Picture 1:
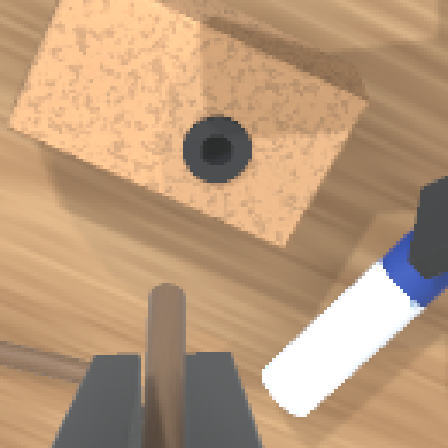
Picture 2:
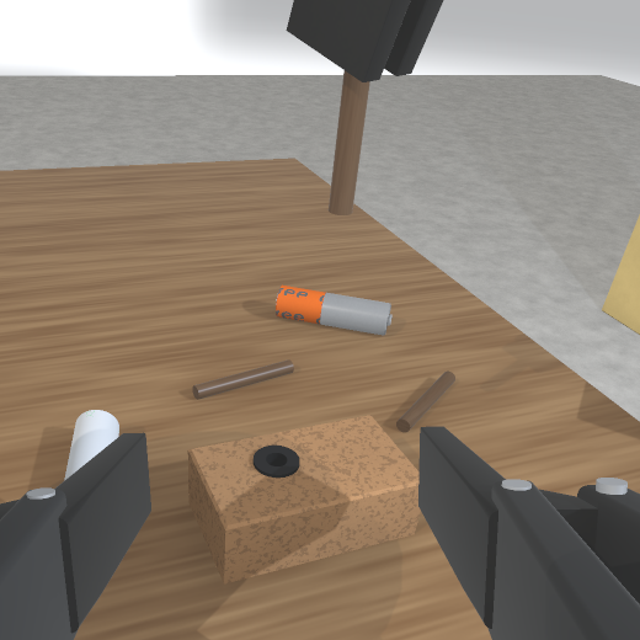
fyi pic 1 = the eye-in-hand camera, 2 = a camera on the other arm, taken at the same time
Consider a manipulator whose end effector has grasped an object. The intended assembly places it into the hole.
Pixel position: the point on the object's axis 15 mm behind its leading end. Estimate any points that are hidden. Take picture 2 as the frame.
(349, 140)
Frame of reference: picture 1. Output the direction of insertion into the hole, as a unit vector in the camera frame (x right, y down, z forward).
[0.03, -0.52, 0.85]
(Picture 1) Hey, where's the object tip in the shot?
(167, 299)
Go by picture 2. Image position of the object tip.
(340, 211)
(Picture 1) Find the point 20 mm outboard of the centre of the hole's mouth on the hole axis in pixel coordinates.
(219, 192)
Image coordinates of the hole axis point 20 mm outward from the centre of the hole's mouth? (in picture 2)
(281, 401)
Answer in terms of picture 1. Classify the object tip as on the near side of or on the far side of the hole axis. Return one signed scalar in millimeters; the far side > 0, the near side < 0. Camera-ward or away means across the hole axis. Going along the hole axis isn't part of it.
-5.2
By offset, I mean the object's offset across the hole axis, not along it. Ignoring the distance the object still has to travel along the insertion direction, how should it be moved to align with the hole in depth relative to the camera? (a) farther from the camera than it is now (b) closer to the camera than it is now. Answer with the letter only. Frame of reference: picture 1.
a
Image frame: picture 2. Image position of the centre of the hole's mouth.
(276, 459)
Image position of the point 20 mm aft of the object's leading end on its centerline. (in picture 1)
(165, 370)
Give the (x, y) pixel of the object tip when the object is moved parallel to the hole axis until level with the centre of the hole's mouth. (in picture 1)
(171, 126)
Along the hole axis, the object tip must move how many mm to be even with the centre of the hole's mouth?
70.9 mm
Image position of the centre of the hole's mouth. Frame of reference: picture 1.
(216, 151)
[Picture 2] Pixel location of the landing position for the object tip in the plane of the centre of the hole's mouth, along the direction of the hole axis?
(309, 454)
